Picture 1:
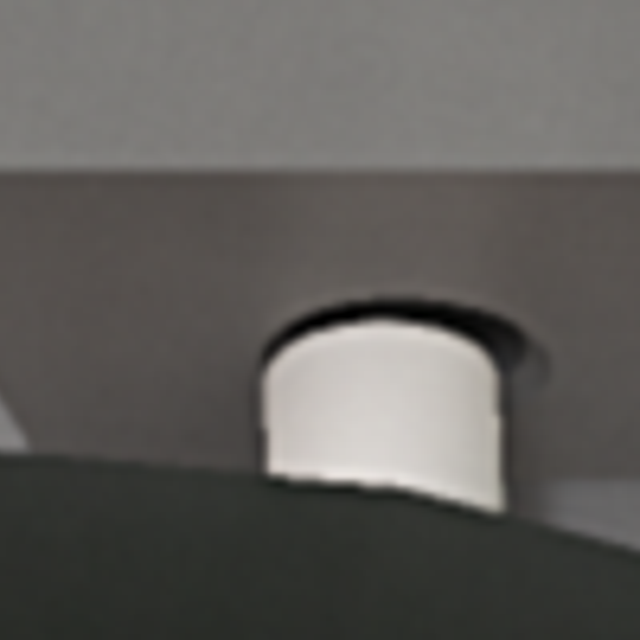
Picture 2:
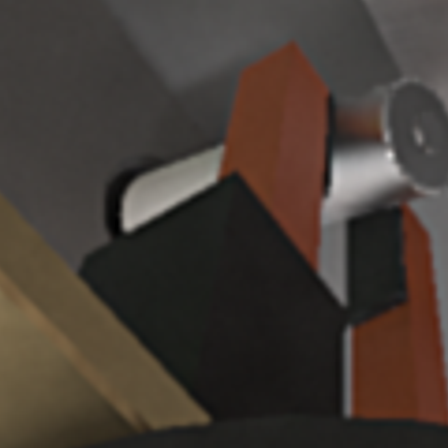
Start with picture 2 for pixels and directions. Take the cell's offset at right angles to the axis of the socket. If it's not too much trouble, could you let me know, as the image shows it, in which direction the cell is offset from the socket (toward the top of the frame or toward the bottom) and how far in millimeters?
Toward the bottom of the frame, 1.6 mm

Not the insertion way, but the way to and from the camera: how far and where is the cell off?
1.3 mm too far from the camera

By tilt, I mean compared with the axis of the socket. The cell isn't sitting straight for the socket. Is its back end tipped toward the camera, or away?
Toward

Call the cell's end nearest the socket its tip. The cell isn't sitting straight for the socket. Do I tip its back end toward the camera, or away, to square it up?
Away

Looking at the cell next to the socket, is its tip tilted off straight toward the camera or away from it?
Its tip is tilted off away from the camera.
